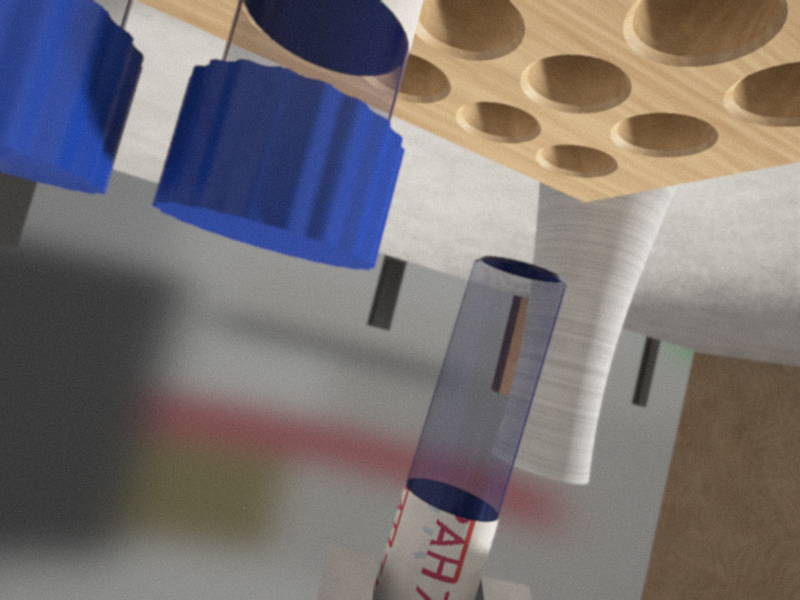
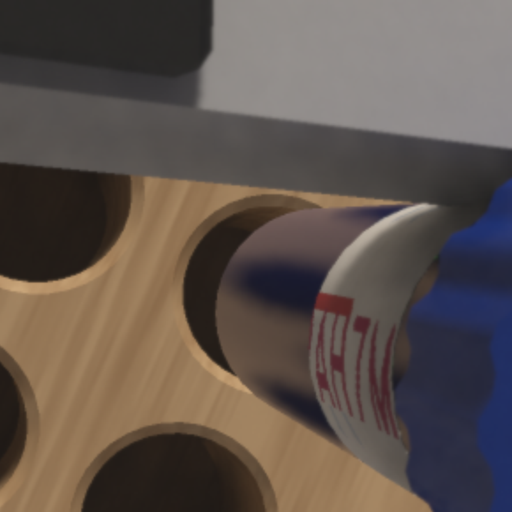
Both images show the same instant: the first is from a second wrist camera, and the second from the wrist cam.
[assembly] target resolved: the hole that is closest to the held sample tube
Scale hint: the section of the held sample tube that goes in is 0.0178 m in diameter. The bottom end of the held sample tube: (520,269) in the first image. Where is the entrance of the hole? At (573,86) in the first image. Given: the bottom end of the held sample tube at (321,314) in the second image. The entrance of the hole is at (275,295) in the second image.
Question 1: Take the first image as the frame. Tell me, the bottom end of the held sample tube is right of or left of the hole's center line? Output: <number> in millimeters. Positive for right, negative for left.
-2
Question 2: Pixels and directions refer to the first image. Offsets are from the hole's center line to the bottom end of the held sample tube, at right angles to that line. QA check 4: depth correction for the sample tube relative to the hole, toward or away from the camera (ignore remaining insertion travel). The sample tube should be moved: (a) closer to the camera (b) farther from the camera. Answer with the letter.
b
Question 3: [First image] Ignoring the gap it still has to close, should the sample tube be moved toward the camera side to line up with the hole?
No
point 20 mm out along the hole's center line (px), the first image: (551,182)
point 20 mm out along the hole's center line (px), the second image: (308,291)
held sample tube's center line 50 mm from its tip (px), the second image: (478,353)
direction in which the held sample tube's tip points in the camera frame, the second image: [-0.36, -0.12, 0.93]
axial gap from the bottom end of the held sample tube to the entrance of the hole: 39 mm
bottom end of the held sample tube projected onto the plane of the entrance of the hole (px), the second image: (254,317)
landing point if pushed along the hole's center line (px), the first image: (566,78)
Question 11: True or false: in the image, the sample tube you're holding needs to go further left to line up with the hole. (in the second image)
False
